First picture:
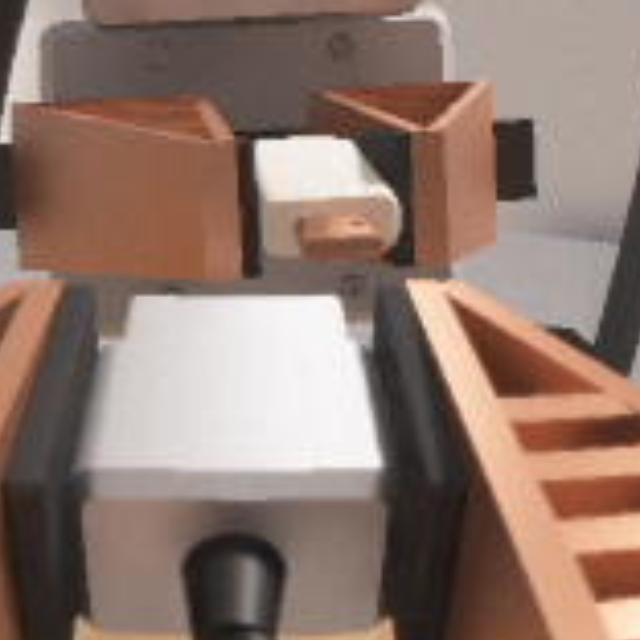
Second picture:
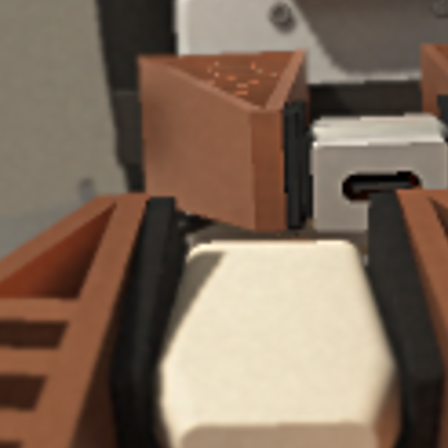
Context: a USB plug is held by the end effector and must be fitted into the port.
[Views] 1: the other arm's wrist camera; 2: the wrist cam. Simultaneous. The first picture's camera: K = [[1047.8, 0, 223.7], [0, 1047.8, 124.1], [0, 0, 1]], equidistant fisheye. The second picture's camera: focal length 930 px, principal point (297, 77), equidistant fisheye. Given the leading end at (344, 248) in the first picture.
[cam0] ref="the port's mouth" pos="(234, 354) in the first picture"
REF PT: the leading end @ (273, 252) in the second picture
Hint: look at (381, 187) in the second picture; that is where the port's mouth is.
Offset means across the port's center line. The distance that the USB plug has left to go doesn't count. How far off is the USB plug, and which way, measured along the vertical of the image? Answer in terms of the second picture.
2.5 mm toward the bottom
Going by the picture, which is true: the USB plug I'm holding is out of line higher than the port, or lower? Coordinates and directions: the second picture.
lower
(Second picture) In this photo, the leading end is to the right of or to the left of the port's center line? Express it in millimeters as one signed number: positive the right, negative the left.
-10.4
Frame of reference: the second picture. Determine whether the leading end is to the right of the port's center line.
No
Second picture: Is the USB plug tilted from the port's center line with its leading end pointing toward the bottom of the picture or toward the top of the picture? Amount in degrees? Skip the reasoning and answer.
Up, 5 degrees
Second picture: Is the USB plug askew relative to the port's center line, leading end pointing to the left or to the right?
Left
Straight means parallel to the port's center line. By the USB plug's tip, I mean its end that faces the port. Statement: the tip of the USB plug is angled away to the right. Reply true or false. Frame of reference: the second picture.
false
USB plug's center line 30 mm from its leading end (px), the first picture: (300, 168)
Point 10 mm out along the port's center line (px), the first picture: (235, 293)
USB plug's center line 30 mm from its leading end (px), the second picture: (277, 406)
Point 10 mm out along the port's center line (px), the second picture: (385, 201)
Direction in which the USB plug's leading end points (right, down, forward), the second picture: [-0.03, -0.12, 0.99]
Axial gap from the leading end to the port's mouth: 23.3 mm
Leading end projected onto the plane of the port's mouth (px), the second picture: (290, 208)
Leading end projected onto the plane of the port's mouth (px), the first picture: (373, 376)
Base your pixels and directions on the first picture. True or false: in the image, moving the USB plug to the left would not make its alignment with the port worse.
True
